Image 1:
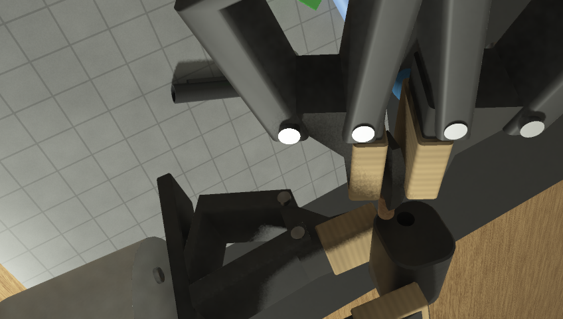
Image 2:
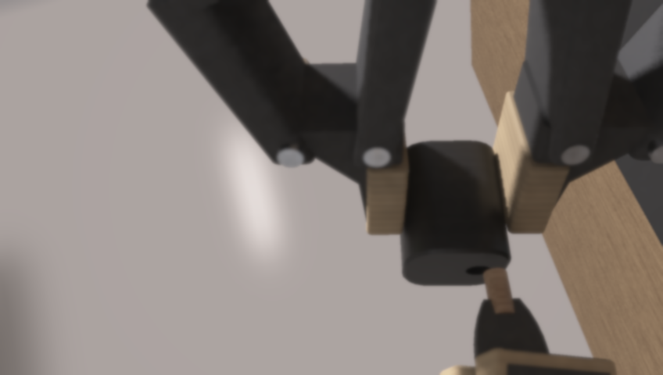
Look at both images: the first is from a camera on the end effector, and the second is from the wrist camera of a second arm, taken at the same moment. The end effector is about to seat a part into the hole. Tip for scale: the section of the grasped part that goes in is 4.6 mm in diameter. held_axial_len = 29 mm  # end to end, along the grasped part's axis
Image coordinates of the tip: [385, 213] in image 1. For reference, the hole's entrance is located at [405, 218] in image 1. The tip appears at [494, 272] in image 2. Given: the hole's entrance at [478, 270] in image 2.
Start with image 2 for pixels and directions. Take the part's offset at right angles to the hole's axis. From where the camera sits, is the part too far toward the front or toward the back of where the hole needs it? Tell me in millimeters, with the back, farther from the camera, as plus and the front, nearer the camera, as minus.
-4.8 mm

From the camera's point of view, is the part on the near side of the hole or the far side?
The near side.

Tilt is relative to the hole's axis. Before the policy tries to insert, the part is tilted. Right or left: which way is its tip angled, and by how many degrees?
Left, 3 degrees

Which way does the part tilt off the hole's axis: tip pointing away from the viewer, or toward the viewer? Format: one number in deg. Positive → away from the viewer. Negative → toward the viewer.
1

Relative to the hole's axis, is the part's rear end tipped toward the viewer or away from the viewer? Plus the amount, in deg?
toward, 1°
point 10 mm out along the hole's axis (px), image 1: [409, 197]
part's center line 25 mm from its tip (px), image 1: [389, 151]
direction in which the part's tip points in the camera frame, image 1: [0.12, 0.70, 0.71]
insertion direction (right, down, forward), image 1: [0.07, 0.68, 0.73]
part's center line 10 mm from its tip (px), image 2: [504, 321]
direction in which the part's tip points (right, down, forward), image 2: [-0.03, -0.85, 0.53]
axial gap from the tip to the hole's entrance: 2.6 mm
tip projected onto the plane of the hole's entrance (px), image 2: [493, 260]
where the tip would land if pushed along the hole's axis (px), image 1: [385, 219]
